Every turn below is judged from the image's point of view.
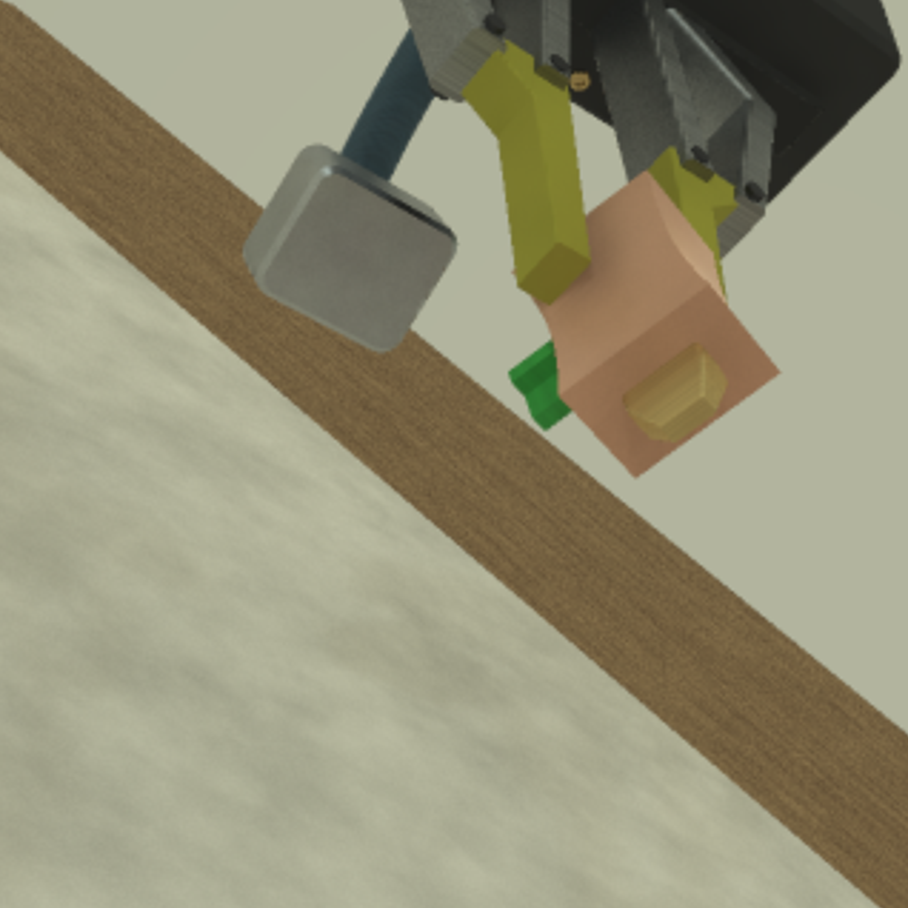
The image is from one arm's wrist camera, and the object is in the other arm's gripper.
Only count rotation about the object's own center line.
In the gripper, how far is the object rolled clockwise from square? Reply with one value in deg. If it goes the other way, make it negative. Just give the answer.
18
